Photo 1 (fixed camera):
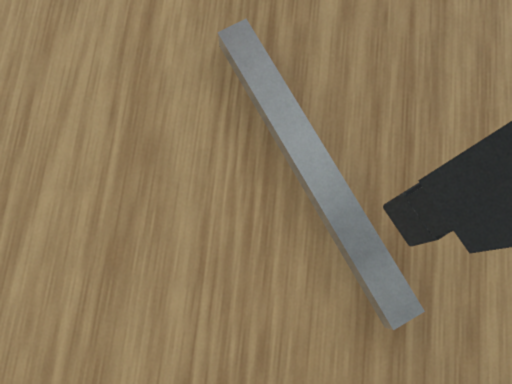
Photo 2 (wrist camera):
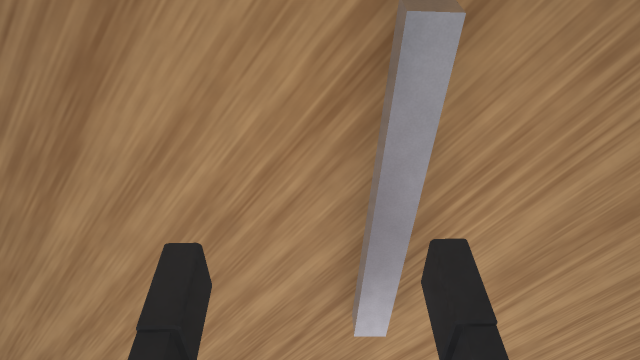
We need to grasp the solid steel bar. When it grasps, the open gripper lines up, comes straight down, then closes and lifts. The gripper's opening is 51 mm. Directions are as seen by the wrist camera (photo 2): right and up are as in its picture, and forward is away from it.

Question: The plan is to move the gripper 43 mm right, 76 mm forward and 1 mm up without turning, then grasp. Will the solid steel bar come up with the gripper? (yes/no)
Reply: yes

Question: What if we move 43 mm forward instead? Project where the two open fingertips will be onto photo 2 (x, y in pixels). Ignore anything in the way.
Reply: [241, 239] and [393, 237]

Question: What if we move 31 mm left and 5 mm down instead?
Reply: [77, 285] and [294, 281]

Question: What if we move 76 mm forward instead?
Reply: [255, 229] and [380, 227]

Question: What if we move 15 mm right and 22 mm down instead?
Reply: [273, 358] and [489, 354]

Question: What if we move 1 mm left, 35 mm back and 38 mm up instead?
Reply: [145, 63] and [475, 59]

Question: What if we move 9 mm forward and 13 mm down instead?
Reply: [216, 311] and [415, 307]
